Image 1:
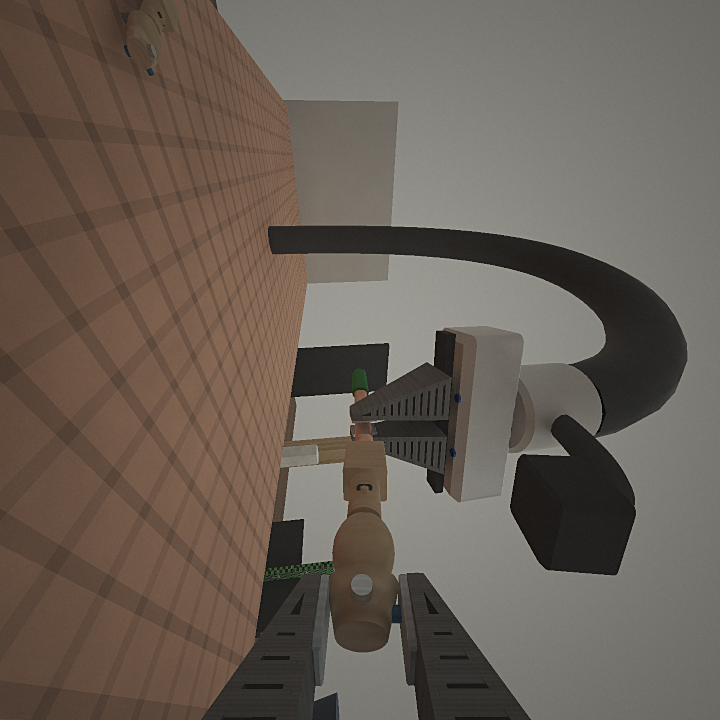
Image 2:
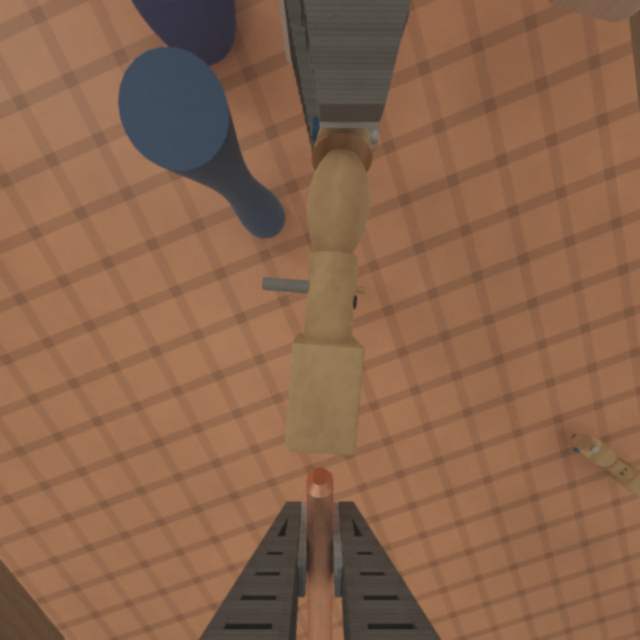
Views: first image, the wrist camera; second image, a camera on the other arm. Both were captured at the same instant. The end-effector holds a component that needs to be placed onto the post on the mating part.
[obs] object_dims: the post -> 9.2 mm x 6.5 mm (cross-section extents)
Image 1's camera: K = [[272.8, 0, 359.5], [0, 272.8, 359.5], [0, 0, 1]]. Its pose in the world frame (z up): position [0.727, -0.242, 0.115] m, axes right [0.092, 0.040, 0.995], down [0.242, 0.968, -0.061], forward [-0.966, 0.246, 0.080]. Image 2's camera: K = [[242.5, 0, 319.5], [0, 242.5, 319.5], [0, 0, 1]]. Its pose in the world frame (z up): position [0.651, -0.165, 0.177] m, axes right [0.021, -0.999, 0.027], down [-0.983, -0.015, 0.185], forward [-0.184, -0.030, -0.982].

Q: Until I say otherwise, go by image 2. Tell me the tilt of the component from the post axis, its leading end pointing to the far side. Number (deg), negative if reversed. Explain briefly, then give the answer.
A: If it were straight, the component would be seen about 58° from end-on
It's seen about 62° from end-on
Its tail end leans 62 - 58 = 4° to the far side, so its leading end points to the near side
Final answer: -4
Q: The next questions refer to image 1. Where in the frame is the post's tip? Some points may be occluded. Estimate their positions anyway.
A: (364,441)
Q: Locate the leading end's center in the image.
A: (365,454)
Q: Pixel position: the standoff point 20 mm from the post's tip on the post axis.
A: (366,466)
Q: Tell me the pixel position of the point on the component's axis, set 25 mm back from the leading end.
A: (364,489)
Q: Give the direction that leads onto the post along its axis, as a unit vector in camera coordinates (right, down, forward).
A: [-0.03, -0.26, 0.96]
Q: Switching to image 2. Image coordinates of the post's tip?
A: (320,475)
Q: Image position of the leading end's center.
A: (320,431)
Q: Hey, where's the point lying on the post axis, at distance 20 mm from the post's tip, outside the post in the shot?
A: (320,397)
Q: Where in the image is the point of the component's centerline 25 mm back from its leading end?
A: (328,326)
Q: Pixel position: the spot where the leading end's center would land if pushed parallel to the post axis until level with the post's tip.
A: (320,476)
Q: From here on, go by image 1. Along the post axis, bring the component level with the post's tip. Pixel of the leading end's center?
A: (364,441)
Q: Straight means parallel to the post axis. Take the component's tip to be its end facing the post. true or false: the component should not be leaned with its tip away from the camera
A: true
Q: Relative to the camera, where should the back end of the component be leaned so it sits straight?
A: Away from the camera
